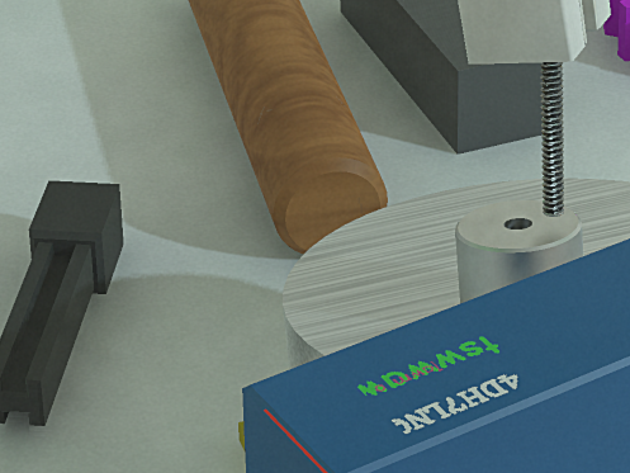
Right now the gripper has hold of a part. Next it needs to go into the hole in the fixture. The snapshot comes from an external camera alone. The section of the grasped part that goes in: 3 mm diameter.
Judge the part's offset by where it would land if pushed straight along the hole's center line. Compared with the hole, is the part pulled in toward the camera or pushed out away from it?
Pulled in
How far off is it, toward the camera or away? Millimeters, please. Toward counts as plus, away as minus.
+2 mm
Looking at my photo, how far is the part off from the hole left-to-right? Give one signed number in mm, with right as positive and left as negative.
+5 mm
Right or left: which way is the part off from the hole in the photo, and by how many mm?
Right, 5 mm
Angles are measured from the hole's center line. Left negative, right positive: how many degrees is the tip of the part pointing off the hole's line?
-3°
